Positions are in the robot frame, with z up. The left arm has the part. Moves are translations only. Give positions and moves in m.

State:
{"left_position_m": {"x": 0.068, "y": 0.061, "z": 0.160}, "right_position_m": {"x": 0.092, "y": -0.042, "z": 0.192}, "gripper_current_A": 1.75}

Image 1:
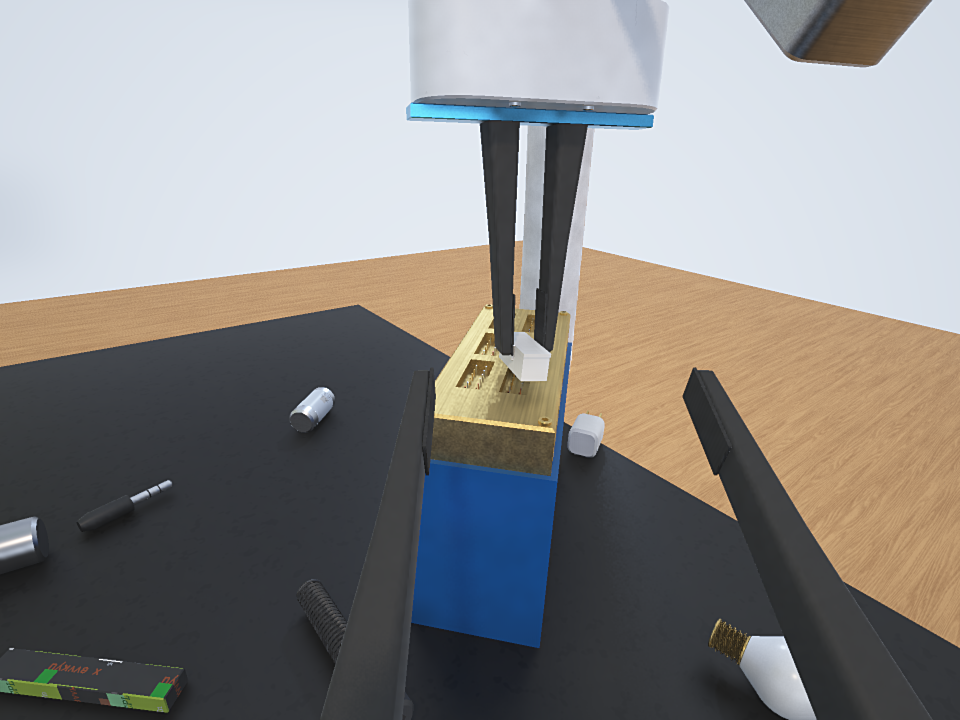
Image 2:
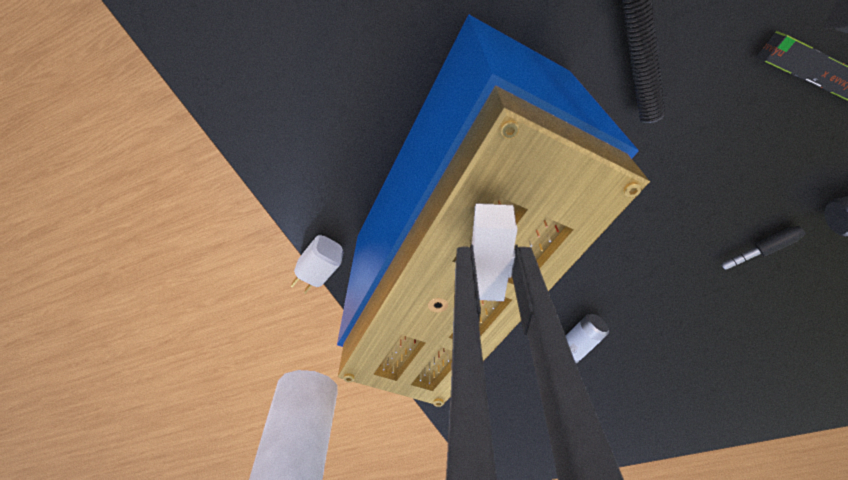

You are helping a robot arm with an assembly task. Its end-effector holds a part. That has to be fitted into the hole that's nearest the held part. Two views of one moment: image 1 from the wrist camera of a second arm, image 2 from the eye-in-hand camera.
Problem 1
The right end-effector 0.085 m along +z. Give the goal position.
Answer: {"x": 0.092, "y": -0.042, "z": 0.277}
